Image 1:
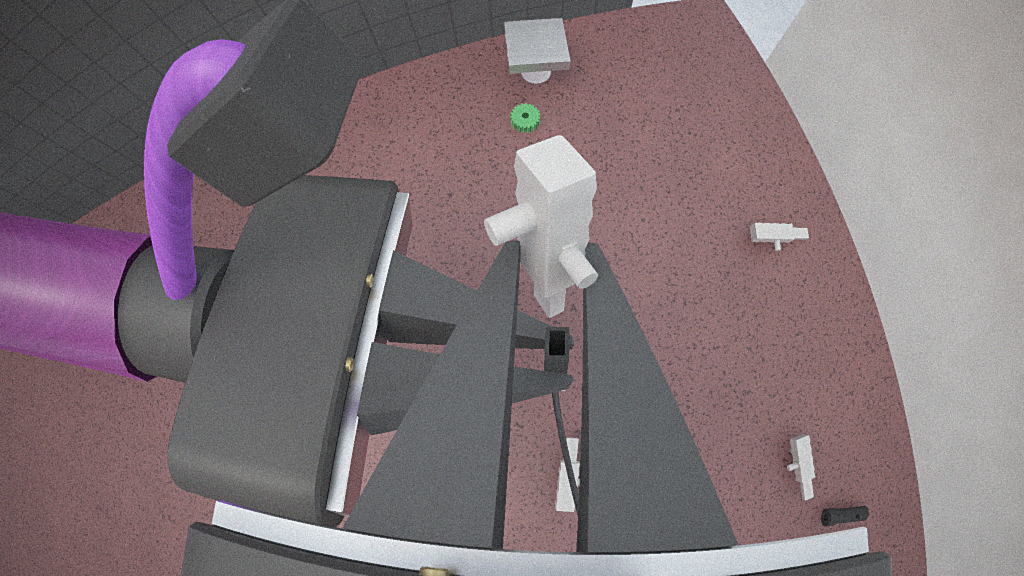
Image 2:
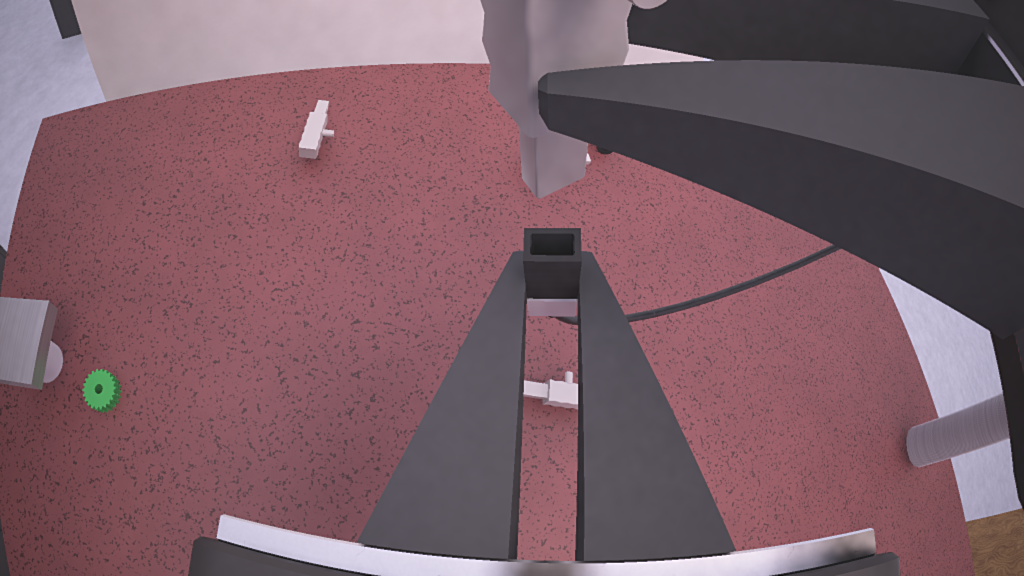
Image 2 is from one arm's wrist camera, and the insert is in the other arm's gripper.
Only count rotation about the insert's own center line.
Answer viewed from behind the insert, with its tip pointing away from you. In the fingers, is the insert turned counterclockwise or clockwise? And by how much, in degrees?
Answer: counterclockwise, 32°

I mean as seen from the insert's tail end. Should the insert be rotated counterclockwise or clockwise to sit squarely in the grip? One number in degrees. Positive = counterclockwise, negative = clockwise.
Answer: -32
